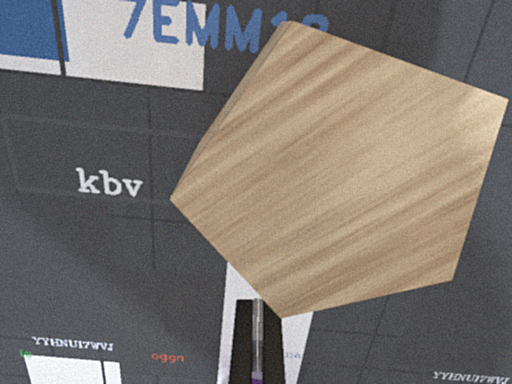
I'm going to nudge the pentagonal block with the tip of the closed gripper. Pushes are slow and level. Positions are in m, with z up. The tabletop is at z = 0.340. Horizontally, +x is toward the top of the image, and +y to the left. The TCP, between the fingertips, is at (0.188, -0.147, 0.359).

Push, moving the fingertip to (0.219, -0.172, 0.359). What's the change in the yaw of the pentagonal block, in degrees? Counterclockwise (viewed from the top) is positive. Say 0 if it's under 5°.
16

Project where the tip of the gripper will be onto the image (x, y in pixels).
(343, 237)

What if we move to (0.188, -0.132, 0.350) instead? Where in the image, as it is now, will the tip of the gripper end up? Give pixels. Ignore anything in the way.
(218, 294)
